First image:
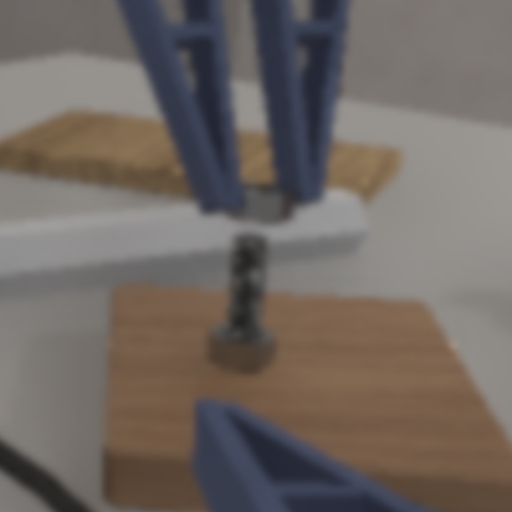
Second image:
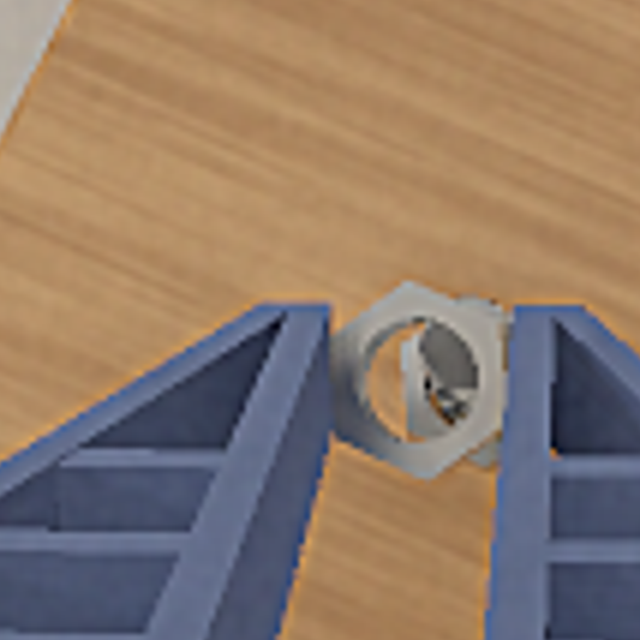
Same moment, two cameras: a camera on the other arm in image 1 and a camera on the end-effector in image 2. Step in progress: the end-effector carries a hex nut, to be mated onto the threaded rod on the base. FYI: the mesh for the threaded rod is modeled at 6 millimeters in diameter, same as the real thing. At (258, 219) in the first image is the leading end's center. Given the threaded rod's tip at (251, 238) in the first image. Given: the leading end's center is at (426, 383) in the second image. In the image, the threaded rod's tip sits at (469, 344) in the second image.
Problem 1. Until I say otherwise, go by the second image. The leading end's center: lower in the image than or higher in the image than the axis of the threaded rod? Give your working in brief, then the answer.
Leading end at (426, 383), threaded rod at (469, 344)
Gap along the axis ≈ 2.3 mm
Pushed straight on, it lands at (428, 388)
Its miss has a component of 43.2 px toward the bottom of the picture
Scale that way ≈ 17.17 px/mm
Offset = 43.2 / 17.17 = 2.5 mm
Answer: Lower
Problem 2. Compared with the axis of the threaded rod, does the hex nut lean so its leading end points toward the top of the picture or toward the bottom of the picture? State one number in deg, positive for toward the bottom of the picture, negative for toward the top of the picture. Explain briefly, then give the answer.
Leading end at (426, 383)
10 mm back along its center line: (407, 376)
If it were straight, that would be at (417, 359)
The difference has a component of 16.9 px toward the bottom of the picture
At about 18.78 px/mm, that's 16.9 / 18.78 = 0.9 mm
Its rear end leans asin(0.9 / 10) = 5° that way, so its leading end points toward the top of the picture
Answer: -5
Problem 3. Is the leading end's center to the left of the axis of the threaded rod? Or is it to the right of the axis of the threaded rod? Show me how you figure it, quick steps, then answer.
Leading end at (426, 383), threaded rod at (469, 344)
Gap along the axis ≈ 2.3 mm
Pushed straight on, it lands at (428, 388)
Its miss has a component of 40.3 px left
Scale that way ≈ 17.22 px/mm
Offset = 40.3 / 17.22 = 2.3 mm
Answer: Left
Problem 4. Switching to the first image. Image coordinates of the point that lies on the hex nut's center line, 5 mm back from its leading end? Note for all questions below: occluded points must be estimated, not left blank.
(261, 188)
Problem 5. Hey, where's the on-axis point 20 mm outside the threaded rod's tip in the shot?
(263, 114)
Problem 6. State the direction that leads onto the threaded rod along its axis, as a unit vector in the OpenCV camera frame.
[-0.02, 0.94, 0.33]
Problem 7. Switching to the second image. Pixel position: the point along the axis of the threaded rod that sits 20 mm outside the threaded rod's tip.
(455, 288)
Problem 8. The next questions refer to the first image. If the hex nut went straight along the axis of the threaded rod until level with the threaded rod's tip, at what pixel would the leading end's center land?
(256, 232)
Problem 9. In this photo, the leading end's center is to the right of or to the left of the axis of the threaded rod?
Right
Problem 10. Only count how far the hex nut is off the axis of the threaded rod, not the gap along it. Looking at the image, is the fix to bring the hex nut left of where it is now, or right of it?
The fix is to bring it left.
